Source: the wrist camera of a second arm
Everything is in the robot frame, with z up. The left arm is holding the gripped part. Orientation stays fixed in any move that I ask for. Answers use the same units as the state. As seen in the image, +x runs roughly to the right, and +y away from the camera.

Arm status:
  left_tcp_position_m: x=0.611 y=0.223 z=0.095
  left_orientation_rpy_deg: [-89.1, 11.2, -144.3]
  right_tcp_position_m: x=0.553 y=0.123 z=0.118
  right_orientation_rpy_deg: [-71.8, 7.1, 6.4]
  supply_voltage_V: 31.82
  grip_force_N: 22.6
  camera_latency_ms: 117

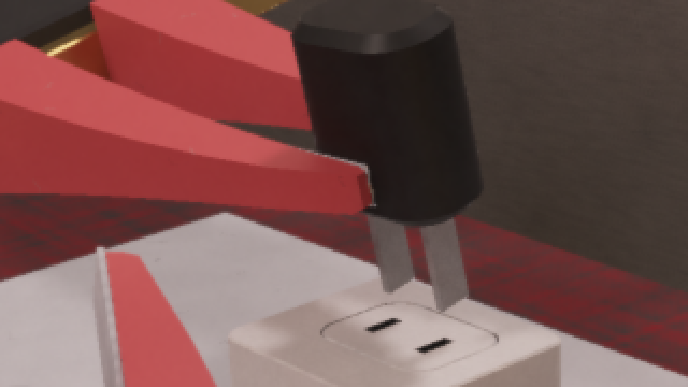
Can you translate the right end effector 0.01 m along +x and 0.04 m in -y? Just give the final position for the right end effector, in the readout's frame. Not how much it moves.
x=0.563 y=0.083 z=0.118

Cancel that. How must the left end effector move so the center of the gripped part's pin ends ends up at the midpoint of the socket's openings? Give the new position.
x=0.608 y=0.223 z=0.088
